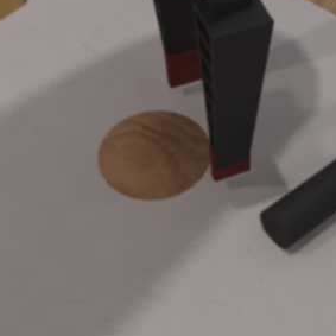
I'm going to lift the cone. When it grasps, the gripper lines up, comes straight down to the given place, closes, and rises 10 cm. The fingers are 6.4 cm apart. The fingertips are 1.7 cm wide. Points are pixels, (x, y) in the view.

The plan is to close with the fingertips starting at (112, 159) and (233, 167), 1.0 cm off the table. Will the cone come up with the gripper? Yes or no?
No
